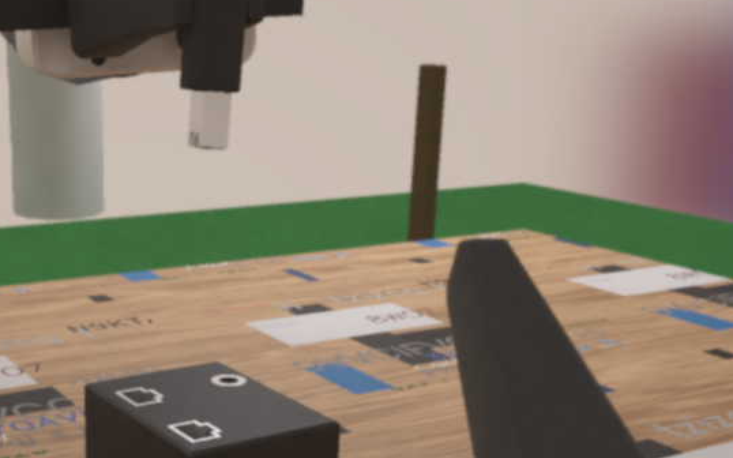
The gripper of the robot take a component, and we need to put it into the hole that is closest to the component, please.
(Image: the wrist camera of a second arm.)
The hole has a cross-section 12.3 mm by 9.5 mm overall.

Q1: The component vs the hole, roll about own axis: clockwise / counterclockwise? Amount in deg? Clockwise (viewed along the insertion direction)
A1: Clockwise, 13°
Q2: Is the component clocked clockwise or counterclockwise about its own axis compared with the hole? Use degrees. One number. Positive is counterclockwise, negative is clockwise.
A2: -13
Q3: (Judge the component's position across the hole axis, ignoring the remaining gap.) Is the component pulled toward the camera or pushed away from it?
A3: pushed
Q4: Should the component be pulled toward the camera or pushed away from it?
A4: pulled
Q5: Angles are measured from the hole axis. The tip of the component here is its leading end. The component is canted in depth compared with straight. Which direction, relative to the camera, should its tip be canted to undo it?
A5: Away from the camera
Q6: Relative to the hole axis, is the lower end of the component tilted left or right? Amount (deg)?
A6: Left, 3°
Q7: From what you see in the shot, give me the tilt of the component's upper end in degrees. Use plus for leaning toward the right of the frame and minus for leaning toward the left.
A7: 3°
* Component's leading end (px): (205, 147)
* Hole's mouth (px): (193, 431)
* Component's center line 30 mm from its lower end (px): (213, 32)
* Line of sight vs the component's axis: 87°
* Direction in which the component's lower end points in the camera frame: [-0.06, 0.97, 0.24]
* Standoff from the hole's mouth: 81 mm
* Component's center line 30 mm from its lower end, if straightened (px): (207, 32)
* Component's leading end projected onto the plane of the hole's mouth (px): (201, 426)
